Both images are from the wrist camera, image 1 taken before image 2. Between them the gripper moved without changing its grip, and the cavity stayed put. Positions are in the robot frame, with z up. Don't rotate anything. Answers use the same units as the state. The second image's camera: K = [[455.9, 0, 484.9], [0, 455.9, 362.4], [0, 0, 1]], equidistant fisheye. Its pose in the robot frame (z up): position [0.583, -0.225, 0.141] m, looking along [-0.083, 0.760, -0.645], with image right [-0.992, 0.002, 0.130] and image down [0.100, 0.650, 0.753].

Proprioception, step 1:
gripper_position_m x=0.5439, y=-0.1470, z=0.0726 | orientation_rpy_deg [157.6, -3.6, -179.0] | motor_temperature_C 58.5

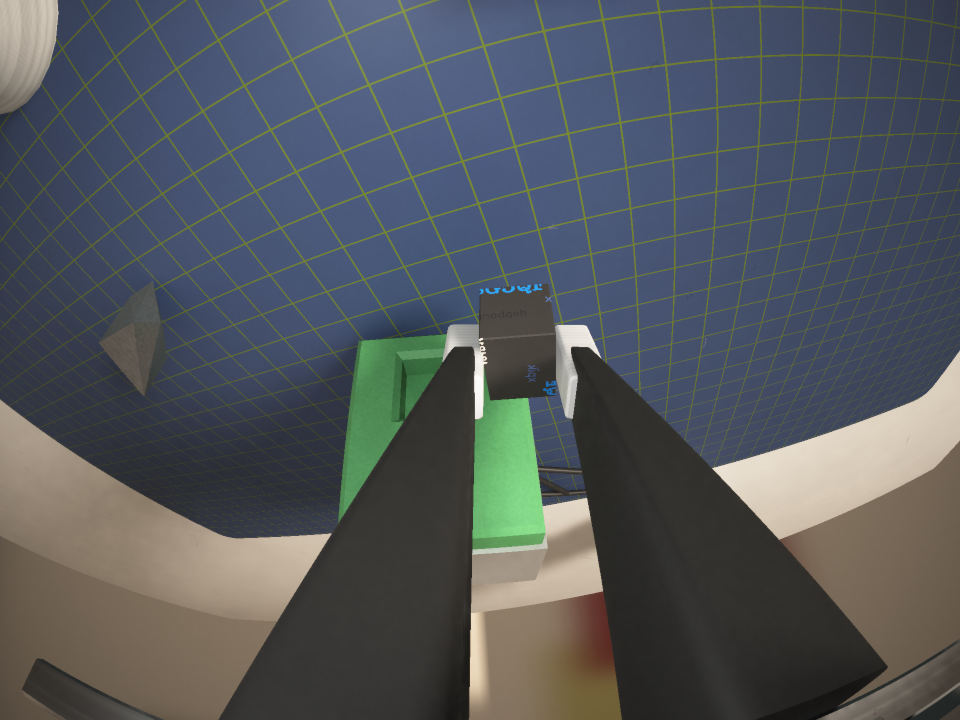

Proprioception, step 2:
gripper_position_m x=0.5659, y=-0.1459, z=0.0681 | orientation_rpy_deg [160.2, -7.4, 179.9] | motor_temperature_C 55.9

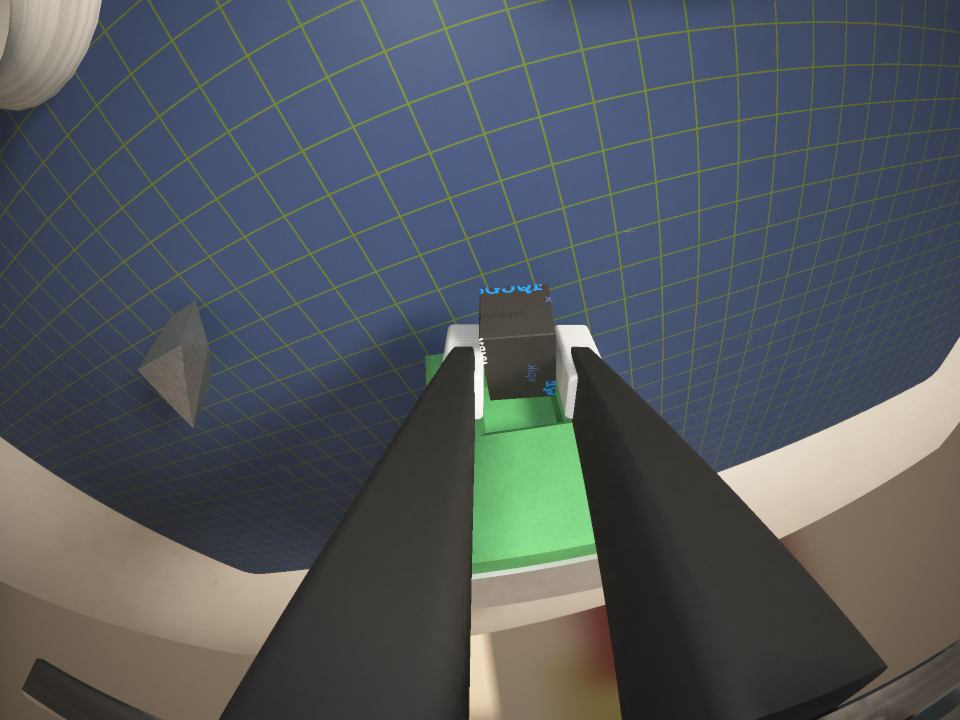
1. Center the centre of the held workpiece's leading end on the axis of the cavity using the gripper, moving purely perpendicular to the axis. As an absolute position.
x=0.5660, y=-0.1459, z=0.0653

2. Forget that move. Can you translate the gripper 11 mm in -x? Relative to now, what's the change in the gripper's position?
x=-0.0110, y=0.0000, z=0.0000

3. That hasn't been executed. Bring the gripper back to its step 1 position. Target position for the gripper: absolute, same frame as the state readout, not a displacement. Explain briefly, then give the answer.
Now at x=0.5659, y=-0.1459, z=0.0681
Move by x=-0.0220, y=-0.0011, z=0.0045
x: 0.5659 - 0.0220 = 0.5439
y: -0.1459 - 0.0011 = -0.1470
z: 0.0681 + 0.0045 = 0.0726
So: x=0.5439, y=-0.1470, z=0.0726
